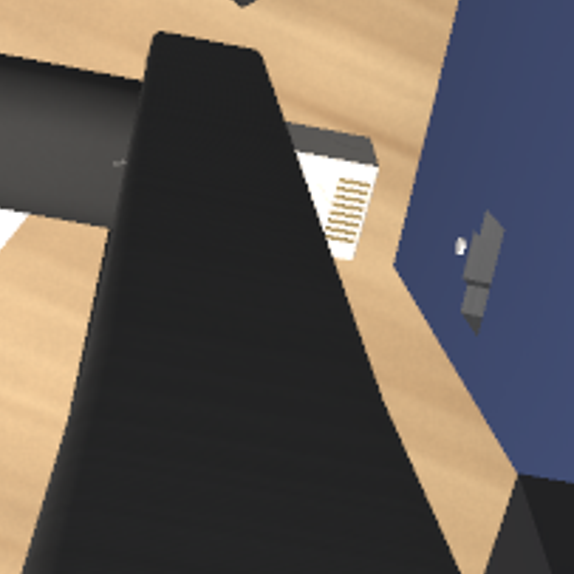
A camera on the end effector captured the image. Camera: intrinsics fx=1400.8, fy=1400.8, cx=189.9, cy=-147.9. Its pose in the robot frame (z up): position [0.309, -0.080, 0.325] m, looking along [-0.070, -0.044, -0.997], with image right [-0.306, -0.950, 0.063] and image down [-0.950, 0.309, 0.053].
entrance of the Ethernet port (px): [482, 271]
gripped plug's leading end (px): [363, 198]
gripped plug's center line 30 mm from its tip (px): [95, 148]
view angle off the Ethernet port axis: 71°
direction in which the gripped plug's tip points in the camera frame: [0.98, 0.20, 0.07]
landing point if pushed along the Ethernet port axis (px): [497, 228]
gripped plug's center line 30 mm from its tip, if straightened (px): [97, 140]
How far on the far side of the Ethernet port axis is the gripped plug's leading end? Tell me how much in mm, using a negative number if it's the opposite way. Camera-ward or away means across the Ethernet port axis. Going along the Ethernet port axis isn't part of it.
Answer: -2.8
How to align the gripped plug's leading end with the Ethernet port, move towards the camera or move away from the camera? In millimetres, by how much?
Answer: away, 2.8 mm
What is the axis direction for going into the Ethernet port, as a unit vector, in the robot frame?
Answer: [-0.52, -0.85, 0.00]
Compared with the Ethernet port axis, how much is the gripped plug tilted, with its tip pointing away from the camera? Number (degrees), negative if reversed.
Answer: 0
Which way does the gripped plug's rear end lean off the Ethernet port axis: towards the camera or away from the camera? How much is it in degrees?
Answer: 0°
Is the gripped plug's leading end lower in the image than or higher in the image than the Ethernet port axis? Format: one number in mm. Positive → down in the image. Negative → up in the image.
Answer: -5.0
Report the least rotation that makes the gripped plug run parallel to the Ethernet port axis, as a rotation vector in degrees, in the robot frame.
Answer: [0, 0, -2]
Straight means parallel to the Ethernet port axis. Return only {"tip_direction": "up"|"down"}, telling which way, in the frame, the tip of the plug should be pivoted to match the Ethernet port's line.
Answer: {"tip_direction": "down"}
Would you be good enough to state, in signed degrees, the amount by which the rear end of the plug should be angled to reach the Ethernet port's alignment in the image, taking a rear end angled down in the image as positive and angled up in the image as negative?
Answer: -2°
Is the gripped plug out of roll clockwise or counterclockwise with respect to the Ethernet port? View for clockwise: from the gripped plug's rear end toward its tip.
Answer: clockwise
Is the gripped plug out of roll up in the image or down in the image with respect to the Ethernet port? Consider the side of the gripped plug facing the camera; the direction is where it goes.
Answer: down
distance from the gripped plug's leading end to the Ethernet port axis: 5.7 mm
